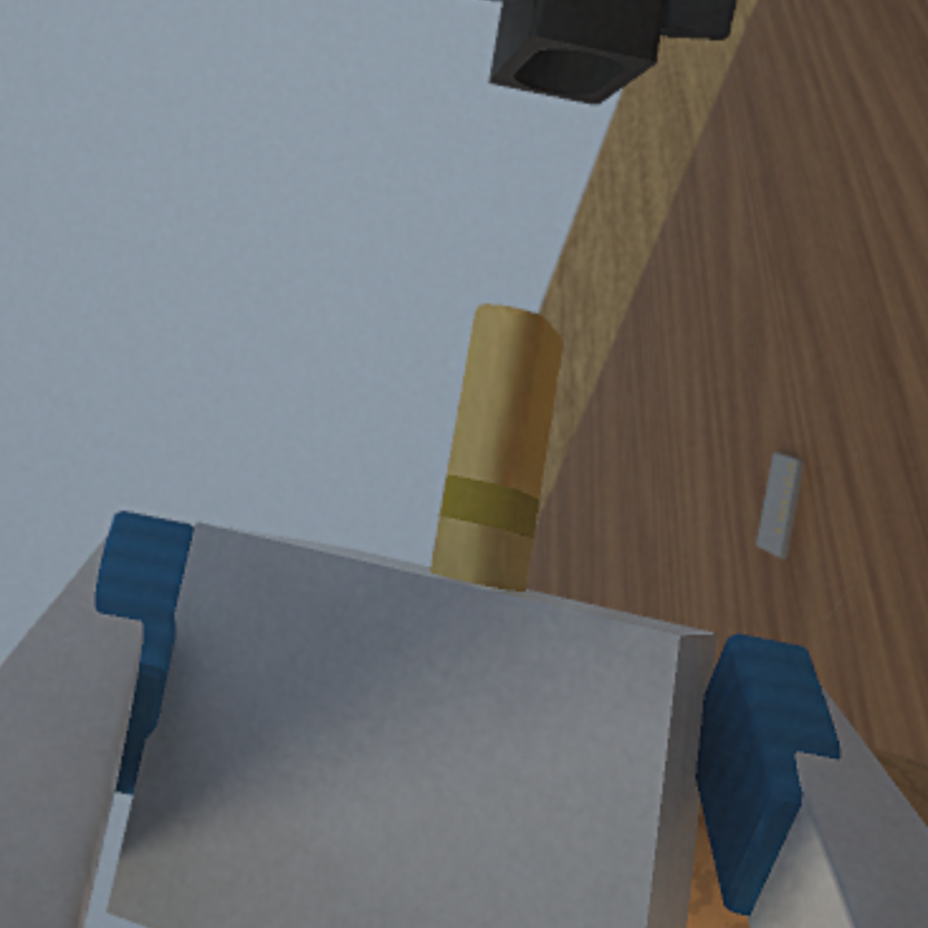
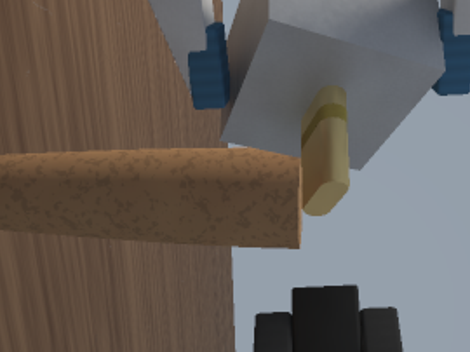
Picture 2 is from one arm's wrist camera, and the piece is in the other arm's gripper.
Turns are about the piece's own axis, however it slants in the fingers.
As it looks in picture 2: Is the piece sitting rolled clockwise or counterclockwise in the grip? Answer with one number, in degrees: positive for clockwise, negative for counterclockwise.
24
